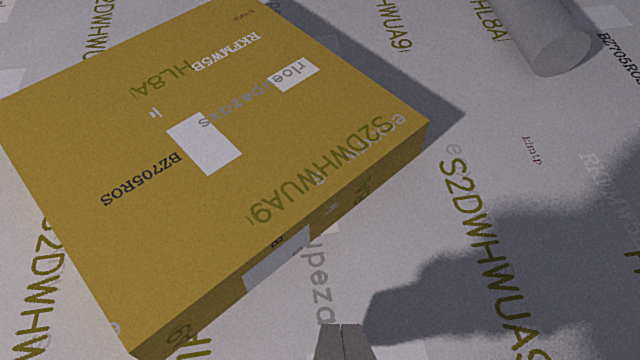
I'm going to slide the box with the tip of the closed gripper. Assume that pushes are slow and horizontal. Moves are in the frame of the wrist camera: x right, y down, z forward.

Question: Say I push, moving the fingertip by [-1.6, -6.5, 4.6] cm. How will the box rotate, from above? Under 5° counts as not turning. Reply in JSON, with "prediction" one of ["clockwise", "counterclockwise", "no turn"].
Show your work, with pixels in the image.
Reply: The push goes from [340, 346] to [297, 147].
In the image, it goes mostly up.
The center of mass is at [206, 132]. Projected to the push's height, it's at [204, 127].
The push's line passes right of the center of mass.
Pushing up, right of the center of mass, turns it counterclockwise.
Answer: {"prediction": "counterclockwise"}
